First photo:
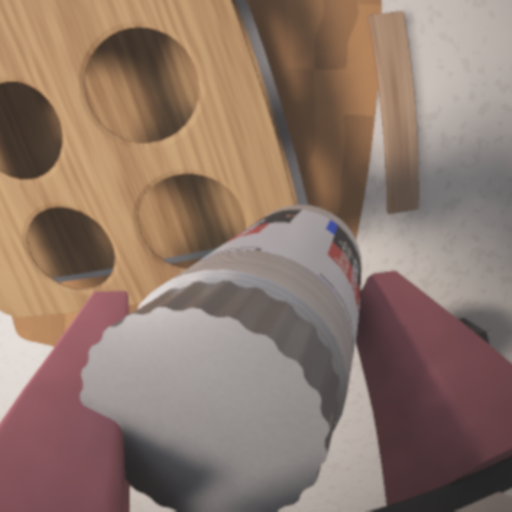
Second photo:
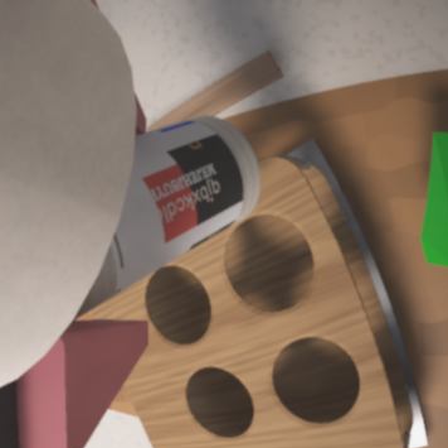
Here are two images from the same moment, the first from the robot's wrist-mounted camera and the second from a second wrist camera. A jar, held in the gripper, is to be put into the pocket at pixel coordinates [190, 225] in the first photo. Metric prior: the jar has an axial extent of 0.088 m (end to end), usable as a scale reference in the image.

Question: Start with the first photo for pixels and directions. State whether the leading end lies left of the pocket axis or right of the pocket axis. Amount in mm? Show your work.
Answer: Leading end at [300, 266], pocket at [190, 225]
Gap along the axis ≈ 25.2 mm
Pushed straight in, it lands at [296, 228]
Its miss has a component of 105.7 px right
Scale that way ≈ 2.69 px/mm
Offset = 105.7 / 2.69 = 39.3 mm
=> right, 39.3 mm
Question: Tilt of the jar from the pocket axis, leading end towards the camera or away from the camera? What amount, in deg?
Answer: away, 16°
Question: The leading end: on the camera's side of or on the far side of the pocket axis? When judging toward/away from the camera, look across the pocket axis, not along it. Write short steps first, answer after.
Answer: The first photo: leading end at [300, 266], pocket at [190, 225]
The second photo: leading end at [217, 168], pocket at [266, 264]
Let g be the gap along the axis, d the offset away from the first photo's camera, and s the offset to the right in the first photo
s ≈ 39.3 mm
In the first photo it looks 2.0 mm out along the axis: 0.49 g + 0.84 d - 0.21 s = 2.0
In the second photo it looks 0.4 mm out along the axis: 0.42 g - 0.86 d - 0.31 s = 0.4
Solving: g = 25.0 mm, d = -2.4 mm
=> camera's side
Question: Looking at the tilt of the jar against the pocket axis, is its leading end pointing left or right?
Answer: right
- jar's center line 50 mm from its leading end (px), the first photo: [263, 328]
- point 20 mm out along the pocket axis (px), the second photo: [246, 273]
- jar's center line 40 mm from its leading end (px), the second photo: [131, 207]
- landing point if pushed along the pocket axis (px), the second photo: [247, 170]
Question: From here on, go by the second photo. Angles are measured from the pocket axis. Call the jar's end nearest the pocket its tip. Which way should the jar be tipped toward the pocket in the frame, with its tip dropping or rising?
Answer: dropping
